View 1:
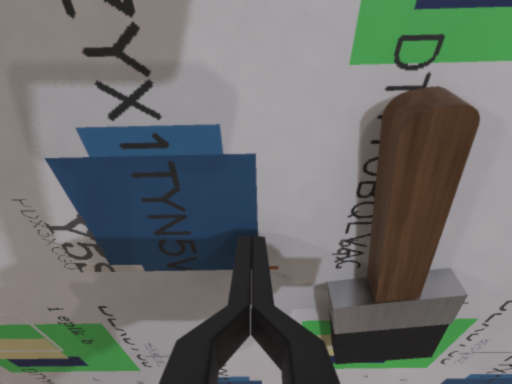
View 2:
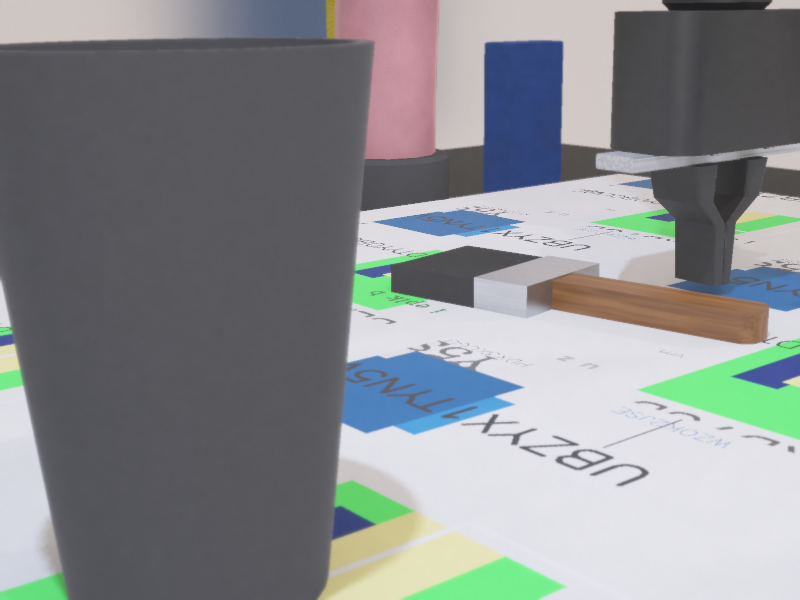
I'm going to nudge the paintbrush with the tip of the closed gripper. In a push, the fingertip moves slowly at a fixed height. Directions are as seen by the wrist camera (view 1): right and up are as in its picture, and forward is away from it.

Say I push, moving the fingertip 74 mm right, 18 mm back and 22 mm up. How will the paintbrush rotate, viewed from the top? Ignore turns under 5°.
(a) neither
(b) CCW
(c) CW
c
